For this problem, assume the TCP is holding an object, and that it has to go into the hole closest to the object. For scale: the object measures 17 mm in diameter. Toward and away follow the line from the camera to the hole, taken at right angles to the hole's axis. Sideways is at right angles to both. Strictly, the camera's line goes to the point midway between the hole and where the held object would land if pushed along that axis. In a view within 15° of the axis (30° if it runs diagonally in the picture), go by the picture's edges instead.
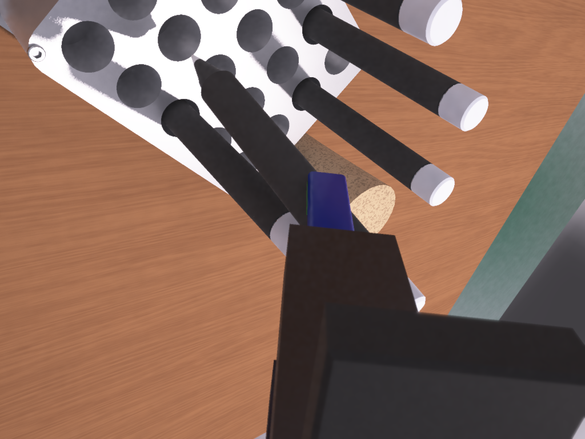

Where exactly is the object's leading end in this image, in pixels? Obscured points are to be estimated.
x=192, y=56
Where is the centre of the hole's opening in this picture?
x=179, y=38
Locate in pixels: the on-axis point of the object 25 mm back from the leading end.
x=218, y=88
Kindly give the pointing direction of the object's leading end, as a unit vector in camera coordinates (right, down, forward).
[-0.54, -0.70, 0.47]
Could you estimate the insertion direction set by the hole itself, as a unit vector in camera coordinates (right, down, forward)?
[-0.58, -0.58, 0.58]
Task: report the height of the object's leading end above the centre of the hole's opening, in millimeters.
21.5 mm
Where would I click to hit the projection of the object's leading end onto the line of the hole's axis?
x=200, y=55
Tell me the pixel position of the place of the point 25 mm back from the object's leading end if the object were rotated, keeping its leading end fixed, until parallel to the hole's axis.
x=219, y=78
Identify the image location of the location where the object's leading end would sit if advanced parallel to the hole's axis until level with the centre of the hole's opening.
x=172, y=39
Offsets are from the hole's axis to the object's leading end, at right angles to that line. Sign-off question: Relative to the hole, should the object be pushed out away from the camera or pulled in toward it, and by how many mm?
Out away from the camera, 3.1 mm
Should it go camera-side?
No.
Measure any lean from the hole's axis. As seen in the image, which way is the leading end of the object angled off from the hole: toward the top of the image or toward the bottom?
top
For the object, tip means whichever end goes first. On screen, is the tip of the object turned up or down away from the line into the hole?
up
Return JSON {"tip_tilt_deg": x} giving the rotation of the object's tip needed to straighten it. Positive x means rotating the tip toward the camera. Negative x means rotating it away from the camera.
{"tip_tilt_deg": -6.1}
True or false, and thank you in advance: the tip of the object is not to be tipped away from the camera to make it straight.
False
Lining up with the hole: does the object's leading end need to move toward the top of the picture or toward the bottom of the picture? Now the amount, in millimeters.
Up, 2.5 mm
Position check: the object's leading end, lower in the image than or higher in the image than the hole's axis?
Lower
